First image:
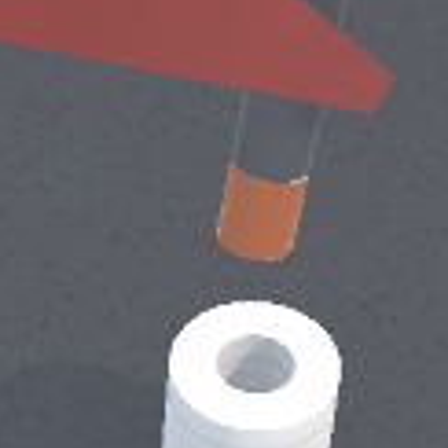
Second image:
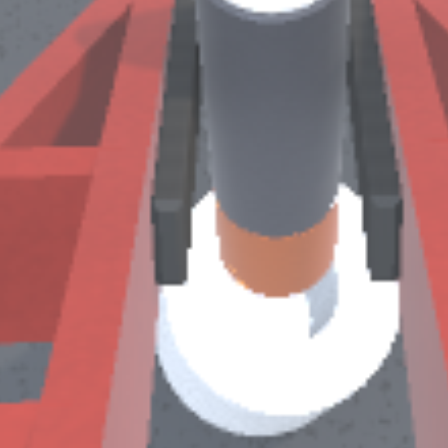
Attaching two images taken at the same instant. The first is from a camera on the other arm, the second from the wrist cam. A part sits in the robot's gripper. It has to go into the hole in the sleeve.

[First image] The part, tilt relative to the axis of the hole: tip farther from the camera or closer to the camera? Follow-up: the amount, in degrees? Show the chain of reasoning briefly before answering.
If it were straight, the part would be seen about 46° from end-on
It's seen about 60° from end-on
Its rear end leans 60 - 46 = 14° farther from the camera, so its tip points closer to the camera
Answer: Closer, 14°
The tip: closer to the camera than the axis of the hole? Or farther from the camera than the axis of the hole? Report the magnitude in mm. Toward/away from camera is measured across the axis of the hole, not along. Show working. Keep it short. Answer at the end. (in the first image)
The first image: tip at (254, 241), hole at (255, 361)
The second image: tip at (277, 241), hole at (285, 285)
Let g be the gap along the axis, d the offset away from the first image's camera, and s the offset to the right in the first image
s ≈ -2.1 mm
In the first image it looks 15.9 mm out along the axis: 0.68 g + 0.73 d = 15.9
In the second image it looks -2.8 mm across the axis (right is positive): -1.0 d + 0.08 s = -2.8
Solving: g = 20.6 mm, d = 2.6 mm
Answer: Farther, 2.6 mm
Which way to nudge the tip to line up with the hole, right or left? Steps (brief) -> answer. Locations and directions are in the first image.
Tip at (254, 241), hole at (255, 361)
Gap along the axis ≈ 20.5 mm
Pushed straight in, it lands at (242, 346)
Its miss has a component of 14.8 px left
Scale that way ≈ 7.11 px/mm
Offset = 14.8 / 7.11 = 2.1 mm
Answer: Right
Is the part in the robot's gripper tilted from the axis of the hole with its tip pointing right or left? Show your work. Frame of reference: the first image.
Tip at (254, 241)
20 mm back along its center line: (281, 112)
If it were straight, that would be at (266, 131)
The difference has a component of 12.6 px right
At about 7.59 px/mm, that's 12.6 / 7.59 = 1.7 mm
Its rear end leans asin(1.7 / 20) = 5° that way, so its tip points left
Answer: Left
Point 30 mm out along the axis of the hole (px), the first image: (274, 205)
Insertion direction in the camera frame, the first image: [-0.14, 0.81, 0.57]
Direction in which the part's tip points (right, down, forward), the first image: [-0.22, 0.91, 0.35]
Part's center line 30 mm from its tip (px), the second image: (273, 63)
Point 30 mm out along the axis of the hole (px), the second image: (331, 219)
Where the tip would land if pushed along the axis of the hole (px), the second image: (252, 283)
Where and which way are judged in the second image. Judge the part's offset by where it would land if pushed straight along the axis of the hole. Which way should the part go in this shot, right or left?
It should go right.
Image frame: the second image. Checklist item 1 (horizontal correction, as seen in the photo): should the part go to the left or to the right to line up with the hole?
Right
